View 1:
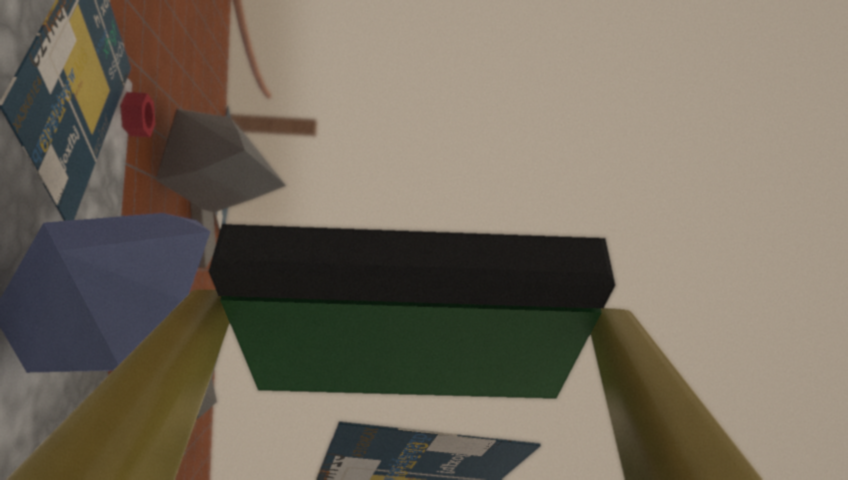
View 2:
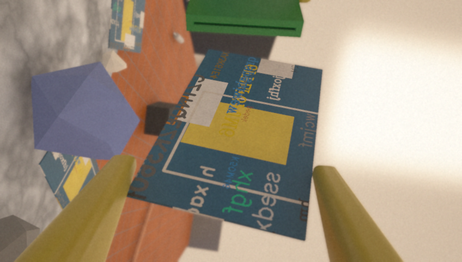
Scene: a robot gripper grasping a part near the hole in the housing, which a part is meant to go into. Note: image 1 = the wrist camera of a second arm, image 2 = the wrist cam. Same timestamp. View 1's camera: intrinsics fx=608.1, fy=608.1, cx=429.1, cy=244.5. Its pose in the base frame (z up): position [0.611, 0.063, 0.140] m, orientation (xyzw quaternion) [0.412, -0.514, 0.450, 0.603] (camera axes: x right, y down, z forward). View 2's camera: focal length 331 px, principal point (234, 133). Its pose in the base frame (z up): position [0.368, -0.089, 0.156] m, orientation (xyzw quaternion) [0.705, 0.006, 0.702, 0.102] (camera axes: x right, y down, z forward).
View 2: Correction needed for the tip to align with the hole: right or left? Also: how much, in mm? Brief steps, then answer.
Tip at (264, 59), hole at (244, 26)
Gap along the axis ≈ 31.8 mm
Pushed straight in, it lands at (262, 26)
Its miss has a component of 17.9 px right
Scale that way ≈ 1.88 px/mm
Offset = 17.9 / 1.88 = 9.5 mm
So: left, 9.5 mm
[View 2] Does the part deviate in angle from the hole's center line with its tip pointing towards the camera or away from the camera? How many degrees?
away, 2°
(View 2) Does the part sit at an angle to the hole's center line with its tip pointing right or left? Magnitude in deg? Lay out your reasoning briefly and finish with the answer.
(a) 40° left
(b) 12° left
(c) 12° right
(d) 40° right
Tip at (264, 59)
50 mm back along its center line: (240, 132)
If it were straight, that would be at (269, 137)
The difference has a component of 29.4 px left
At about 2.77 px/mm, that's 29.4 / 2.77 = 10.6 mm
Its back end leans asin(10.6 / 50) = 12° that way, so its tip points right
So: c
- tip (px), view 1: (443, 433)
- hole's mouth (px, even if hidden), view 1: (409, 375)
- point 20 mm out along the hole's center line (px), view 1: (407, 411)
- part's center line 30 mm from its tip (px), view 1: (414, 470)
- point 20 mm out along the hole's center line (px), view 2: (244, 46)
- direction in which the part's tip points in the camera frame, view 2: [0.24, -0.68, 0.69]
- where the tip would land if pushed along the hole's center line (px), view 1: (453, 379)
